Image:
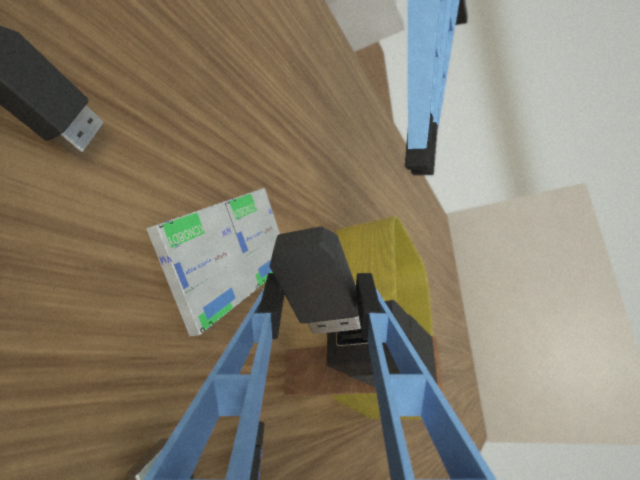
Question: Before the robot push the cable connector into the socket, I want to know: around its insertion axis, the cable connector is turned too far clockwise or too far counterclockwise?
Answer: Too far counterclockwise

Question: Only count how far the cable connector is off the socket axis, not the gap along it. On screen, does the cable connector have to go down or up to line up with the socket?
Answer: Up

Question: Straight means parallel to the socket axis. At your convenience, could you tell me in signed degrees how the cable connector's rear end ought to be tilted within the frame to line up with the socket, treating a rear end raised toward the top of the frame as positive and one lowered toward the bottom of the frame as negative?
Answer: -20°

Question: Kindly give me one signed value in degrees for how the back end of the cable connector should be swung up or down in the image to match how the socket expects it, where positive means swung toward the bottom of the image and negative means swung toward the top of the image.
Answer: +20°

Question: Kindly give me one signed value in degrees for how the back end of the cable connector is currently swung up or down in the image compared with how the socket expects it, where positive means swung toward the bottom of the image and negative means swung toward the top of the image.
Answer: -20°

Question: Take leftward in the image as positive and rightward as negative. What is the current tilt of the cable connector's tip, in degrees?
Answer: 8°

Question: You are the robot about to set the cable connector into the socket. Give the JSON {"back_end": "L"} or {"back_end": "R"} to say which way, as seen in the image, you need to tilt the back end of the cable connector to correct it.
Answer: {"back_end": "L"}

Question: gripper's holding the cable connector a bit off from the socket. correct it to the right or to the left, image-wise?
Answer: to the left

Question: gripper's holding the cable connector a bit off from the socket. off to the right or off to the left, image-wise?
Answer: to the right
